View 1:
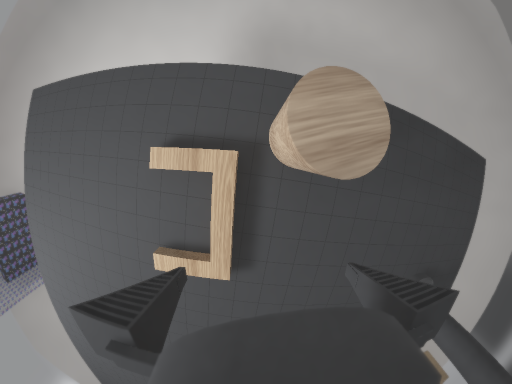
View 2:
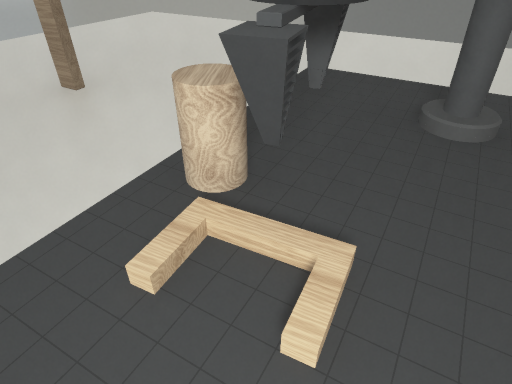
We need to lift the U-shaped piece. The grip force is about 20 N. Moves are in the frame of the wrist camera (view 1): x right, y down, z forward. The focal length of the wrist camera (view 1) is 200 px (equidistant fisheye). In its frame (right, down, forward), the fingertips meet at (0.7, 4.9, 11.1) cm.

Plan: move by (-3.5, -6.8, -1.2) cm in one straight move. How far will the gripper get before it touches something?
About 6.1 cm

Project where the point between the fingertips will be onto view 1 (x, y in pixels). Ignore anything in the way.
(202, 154)

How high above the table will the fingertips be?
9.5 cm

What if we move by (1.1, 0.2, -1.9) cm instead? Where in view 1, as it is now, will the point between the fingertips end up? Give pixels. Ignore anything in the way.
(293, 293)

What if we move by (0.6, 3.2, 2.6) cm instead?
(274, 299)

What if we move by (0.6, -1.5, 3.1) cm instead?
(274, 239)

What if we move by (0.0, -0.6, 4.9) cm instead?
(265, 244)

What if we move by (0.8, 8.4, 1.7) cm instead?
(275, 353)

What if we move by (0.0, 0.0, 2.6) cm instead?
(266, 260)

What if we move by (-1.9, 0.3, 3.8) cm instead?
(240, 258)

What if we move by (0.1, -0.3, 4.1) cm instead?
(267, 251)
